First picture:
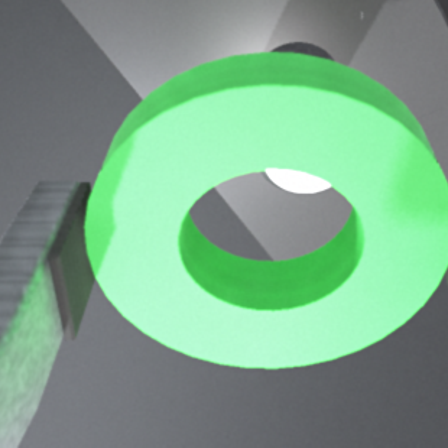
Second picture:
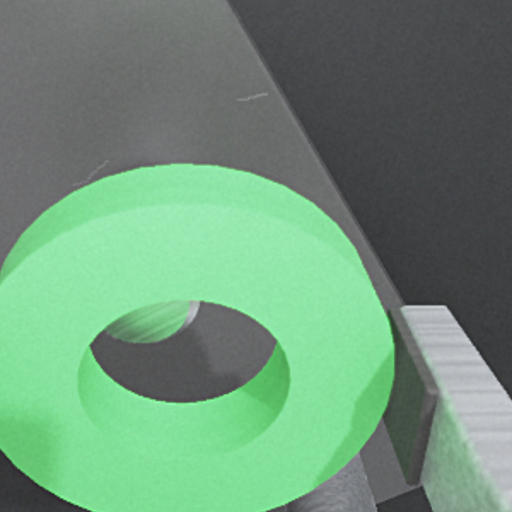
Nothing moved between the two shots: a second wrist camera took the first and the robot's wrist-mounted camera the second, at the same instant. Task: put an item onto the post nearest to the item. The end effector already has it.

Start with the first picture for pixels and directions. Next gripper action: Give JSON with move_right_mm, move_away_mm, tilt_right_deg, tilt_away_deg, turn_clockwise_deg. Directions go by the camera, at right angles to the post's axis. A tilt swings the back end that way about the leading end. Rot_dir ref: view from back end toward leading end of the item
{"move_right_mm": 7.3, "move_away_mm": -1.5, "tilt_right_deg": 0, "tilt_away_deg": 0, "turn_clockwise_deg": 0}
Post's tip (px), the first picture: [306, 158]
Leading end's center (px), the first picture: [270, 198]
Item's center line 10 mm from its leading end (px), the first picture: [271, 241]
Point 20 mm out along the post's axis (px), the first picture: [315, 236]
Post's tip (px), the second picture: [140, 305]
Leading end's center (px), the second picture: [183, 332]
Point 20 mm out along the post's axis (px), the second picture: [134, 398]
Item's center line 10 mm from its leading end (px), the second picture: [184, 380]
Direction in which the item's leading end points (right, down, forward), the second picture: [-0.02, -0.40, 0.92]
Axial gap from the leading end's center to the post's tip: 9 mm
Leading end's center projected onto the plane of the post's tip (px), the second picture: [182, 295]
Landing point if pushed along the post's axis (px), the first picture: [269, 167]
